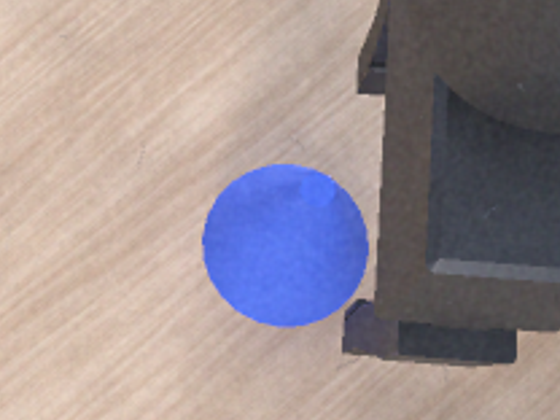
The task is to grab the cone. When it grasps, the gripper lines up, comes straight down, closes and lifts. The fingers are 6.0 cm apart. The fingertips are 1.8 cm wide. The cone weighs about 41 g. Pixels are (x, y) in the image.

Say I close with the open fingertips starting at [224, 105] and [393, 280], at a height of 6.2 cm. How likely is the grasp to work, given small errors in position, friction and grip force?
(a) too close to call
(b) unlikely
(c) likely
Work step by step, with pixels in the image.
Way in: clear.
The fingers overlap it by 0.3 cm from their tips.
Width at the pads: 0.9 cm
Once gripped, the pads press on it about 15° from head-on.
Weight: about 41 g
Center of mass: [294, 230], 0.0 cm horizontally from the middle of where it's gripped
The pads can hold that.
Answer: c
